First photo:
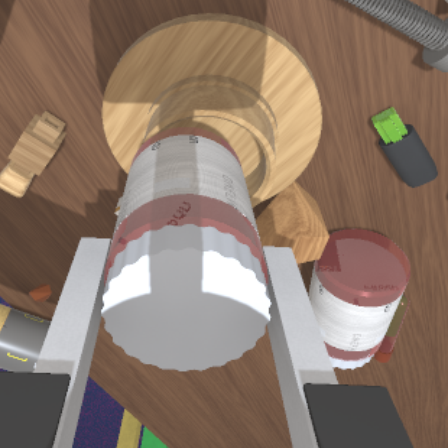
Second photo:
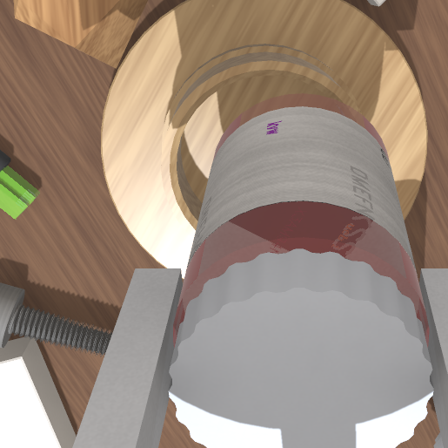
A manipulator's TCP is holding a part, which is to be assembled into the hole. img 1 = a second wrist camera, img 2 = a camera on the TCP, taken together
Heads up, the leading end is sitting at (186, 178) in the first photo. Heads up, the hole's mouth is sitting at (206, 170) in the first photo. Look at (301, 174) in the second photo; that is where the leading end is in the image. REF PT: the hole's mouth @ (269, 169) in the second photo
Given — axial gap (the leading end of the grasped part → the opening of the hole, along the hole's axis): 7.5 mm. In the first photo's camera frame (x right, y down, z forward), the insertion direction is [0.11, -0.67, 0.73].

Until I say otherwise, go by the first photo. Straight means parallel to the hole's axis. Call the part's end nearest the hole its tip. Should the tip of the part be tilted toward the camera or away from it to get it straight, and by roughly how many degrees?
Toward the camera, 12°

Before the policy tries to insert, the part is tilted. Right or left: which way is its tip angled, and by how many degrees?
Left, 5 degrees

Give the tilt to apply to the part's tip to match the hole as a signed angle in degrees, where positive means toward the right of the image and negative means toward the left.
+5°

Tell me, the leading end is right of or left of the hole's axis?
Left

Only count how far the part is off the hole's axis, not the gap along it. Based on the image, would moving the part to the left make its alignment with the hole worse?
Yes

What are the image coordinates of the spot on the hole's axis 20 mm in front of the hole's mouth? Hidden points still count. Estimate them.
(203, 197)

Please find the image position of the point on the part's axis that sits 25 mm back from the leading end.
(186, 205)

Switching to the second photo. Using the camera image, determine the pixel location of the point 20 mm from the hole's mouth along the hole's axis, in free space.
(273, 188)

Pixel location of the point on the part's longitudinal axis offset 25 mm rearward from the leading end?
(301, 216)

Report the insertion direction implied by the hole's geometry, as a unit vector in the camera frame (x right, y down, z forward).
[-0.10, -0.33, 0.94]

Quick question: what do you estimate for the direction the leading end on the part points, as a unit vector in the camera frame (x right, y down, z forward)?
[0.00, -0.52, 0.86]

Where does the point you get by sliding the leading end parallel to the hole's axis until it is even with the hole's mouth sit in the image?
(298, 167)

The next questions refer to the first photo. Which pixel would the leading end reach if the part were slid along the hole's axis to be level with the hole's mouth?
(187, 169)
